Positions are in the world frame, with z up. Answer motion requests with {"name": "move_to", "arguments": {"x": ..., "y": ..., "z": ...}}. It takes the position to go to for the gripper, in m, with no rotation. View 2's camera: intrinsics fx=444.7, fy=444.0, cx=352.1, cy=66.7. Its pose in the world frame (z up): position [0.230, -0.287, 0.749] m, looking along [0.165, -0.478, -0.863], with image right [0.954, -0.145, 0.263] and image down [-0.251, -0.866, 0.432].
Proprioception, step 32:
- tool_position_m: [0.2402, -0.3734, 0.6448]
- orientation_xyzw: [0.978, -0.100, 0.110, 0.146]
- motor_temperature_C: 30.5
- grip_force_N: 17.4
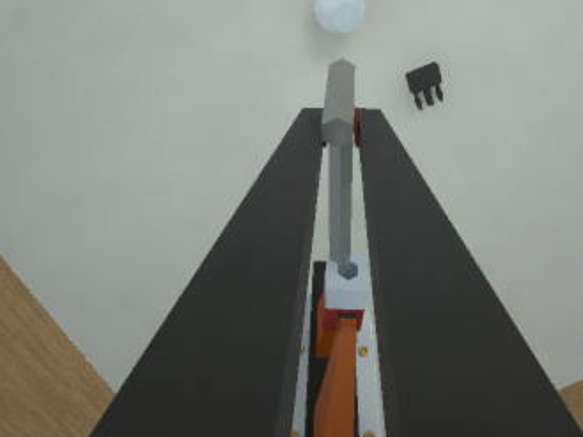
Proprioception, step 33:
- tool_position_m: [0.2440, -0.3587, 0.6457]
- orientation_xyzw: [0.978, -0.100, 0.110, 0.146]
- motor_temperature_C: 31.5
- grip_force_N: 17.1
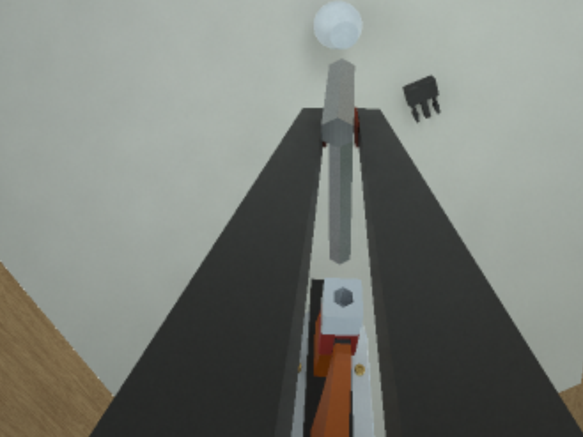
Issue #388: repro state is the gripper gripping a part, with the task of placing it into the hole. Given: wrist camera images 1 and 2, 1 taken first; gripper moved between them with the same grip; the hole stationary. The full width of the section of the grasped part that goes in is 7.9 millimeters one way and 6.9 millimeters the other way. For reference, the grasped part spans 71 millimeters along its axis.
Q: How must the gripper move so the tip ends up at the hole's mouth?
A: {"name": "move_to", "arguments": {"x": 0.2418, "y": -0.3850, "z": 0.6421}}
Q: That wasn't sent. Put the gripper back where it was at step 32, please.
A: {"name": "move_to", "arguments": {"x": 0.2402, "y": -0.3734, "z": 0.6448}}
